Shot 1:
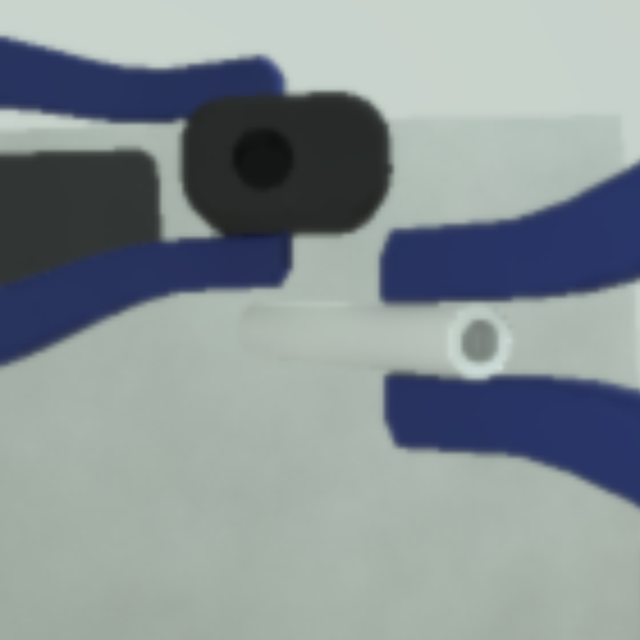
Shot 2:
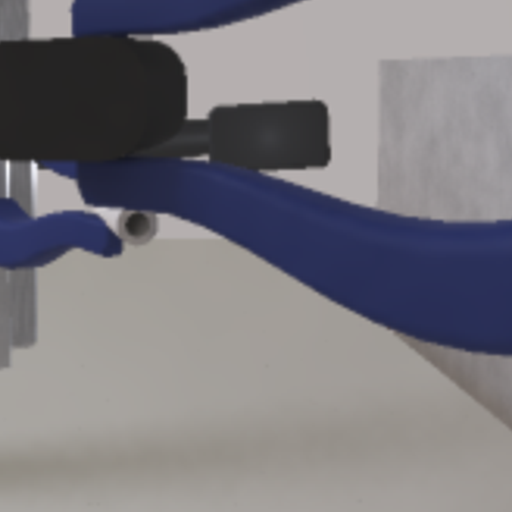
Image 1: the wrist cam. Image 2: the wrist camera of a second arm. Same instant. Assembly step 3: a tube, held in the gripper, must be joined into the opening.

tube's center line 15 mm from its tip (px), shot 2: [125, 215]
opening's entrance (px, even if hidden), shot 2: [126, 93]
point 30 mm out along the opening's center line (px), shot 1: [255, 128]
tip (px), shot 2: [137, 224]
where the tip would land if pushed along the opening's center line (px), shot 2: [133, 227]
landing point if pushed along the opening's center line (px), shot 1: [263, 330]
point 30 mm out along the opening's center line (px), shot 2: [169, 88]
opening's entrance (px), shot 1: [262, 158]
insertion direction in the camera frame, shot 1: [0.16, 0.00, 0.99]
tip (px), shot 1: [262, 330]

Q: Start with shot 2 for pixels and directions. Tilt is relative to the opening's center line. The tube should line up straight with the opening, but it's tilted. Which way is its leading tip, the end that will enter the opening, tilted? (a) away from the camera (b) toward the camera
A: b

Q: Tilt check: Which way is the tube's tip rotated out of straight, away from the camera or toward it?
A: The tip is rotated 23° toward the camera.
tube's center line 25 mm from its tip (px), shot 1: [348, 334]
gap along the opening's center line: 2 mm
